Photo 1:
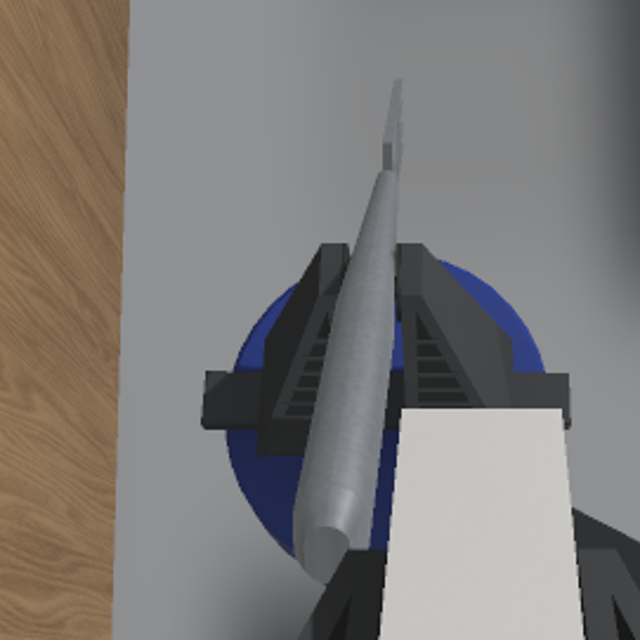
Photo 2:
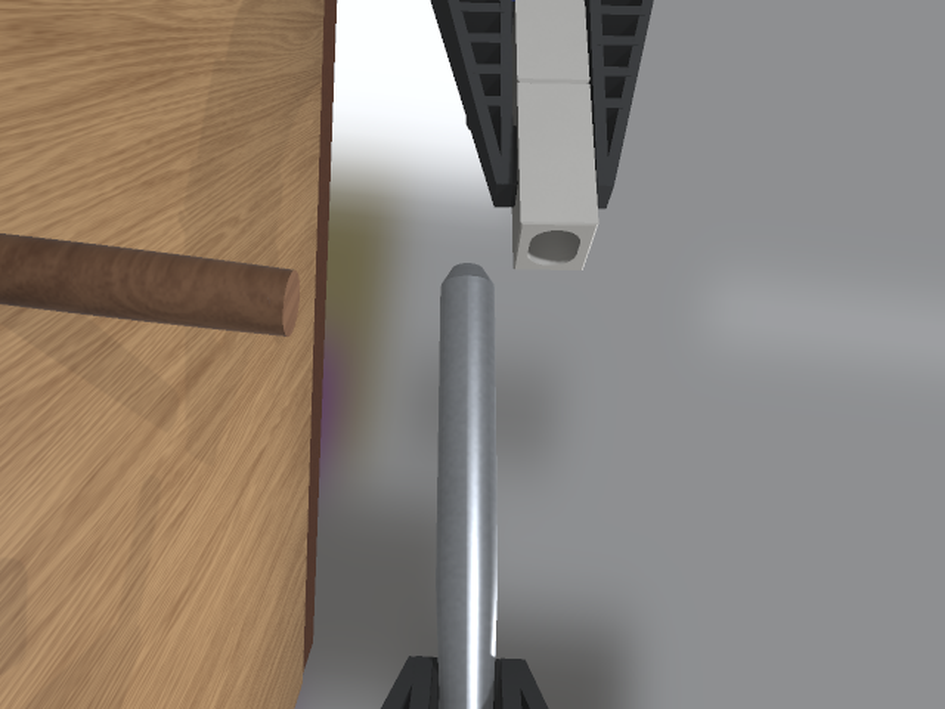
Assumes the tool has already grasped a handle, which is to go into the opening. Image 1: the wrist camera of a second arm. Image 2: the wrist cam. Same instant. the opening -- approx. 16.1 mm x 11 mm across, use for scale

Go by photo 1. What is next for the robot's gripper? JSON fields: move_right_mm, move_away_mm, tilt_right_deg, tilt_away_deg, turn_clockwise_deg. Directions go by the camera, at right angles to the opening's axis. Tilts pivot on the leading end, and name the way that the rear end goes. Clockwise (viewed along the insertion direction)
{"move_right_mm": 17.0, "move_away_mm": -26.3, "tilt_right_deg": 0, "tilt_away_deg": 0, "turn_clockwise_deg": 1}
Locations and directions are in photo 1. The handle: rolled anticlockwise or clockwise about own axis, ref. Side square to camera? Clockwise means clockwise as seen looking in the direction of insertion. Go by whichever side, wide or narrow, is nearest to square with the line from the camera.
Clockwise
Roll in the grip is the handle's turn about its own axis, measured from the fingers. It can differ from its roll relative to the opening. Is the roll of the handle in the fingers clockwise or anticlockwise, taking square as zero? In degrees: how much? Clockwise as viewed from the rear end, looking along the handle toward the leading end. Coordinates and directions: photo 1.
0°
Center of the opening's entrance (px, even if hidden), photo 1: (481, 492)
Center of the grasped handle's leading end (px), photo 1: (327, 555)
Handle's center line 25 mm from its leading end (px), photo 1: (346, 435)
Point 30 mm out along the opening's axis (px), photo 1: (481, 338)
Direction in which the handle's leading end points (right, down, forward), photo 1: [0.00, 0.34, -0.94]
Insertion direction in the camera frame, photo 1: [0.00, 0.35, -0.94]
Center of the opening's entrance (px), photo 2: (553, 248)
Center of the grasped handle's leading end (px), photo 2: (467, 274)
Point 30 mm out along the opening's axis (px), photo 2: (558, 376)
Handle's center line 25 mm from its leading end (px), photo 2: (467, 404)
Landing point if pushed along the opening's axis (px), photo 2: (467, 185)
